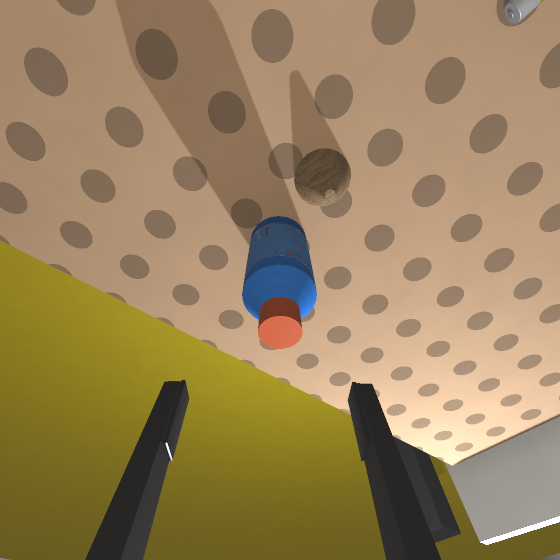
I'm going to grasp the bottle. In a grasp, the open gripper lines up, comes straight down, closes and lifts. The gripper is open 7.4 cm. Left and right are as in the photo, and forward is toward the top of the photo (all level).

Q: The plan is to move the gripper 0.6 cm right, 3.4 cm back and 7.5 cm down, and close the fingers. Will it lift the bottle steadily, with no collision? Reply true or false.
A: false

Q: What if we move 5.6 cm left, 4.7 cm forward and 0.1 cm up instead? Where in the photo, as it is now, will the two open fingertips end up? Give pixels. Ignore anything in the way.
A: [10, 311] and [215, 315]

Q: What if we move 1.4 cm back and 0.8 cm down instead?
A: [196, 392] and [342, 394]

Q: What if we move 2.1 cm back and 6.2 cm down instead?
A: [215, 329] and [326, 331]

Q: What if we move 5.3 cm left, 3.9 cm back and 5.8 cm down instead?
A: [139, 354] and [248, 356]

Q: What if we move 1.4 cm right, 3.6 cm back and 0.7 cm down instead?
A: [228, 419] and [364, 420]

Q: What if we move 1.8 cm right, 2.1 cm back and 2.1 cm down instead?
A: [235, 380] and [368, 381]

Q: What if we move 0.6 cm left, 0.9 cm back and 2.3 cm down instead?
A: [190, 362] and [328, 364]

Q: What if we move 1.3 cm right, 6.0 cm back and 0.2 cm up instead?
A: [227, 460] and [359, 460]
